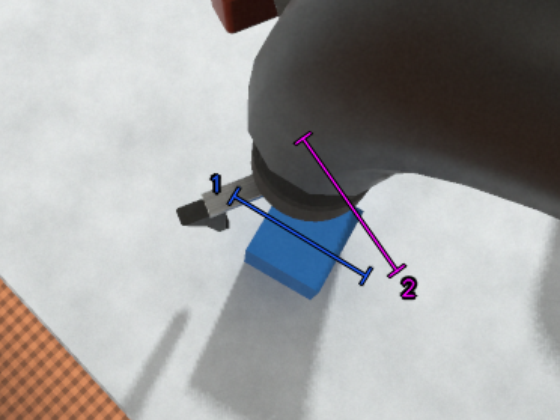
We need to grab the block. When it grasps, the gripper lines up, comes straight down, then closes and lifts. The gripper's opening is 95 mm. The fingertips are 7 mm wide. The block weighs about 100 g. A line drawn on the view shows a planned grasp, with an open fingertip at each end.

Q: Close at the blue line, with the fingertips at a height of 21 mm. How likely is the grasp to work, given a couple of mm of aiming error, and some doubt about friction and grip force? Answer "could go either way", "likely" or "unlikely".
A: likely
